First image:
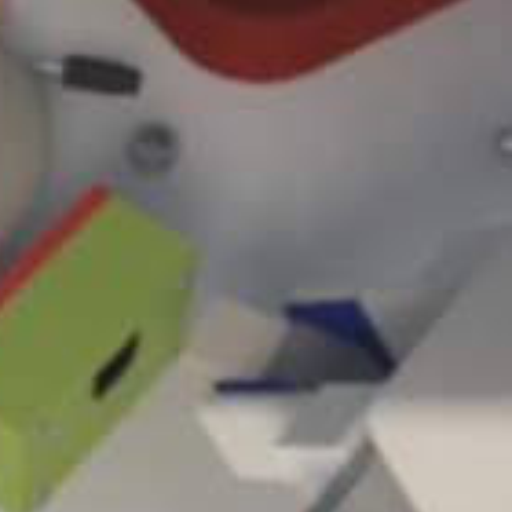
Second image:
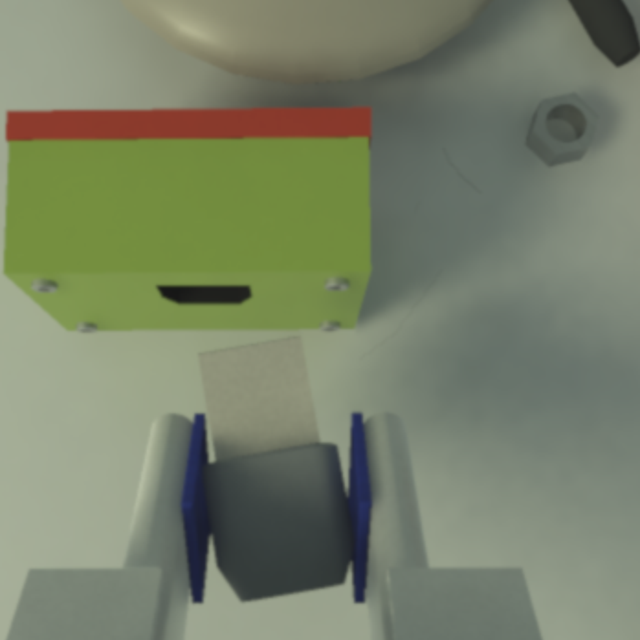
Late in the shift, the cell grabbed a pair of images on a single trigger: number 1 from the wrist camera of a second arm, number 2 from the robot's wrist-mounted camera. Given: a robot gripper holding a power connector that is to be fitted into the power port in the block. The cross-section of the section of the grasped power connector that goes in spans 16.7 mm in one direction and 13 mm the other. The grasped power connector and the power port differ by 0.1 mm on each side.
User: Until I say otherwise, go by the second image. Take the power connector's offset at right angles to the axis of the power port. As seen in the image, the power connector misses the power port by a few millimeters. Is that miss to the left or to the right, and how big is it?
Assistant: To the right, 7.9 mm
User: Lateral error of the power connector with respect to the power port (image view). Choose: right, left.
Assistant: Right
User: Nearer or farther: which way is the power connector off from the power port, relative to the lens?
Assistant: Nearer
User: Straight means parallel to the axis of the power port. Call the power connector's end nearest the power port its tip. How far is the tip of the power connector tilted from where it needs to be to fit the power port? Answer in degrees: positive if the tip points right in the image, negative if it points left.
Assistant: -10°
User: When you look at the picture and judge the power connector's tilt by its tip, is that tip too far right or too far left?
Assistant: The tip is too far left.
